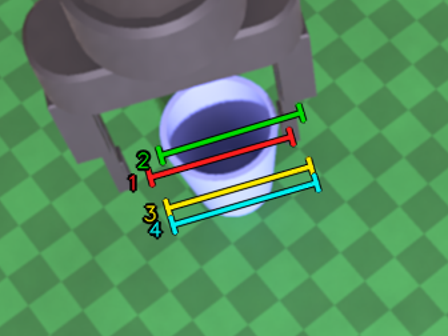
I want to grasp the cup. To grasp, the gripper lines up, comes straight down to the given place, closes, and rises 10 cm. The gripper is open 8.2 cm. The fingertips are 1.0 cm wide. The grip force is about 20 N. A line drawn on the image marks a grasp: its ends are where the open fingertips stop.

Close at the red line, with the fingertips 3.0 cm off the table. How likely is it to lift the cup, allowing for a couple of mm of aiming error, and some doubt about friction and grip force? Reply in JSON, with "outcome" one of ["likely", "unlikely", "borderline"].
{"outcome": "likely"}
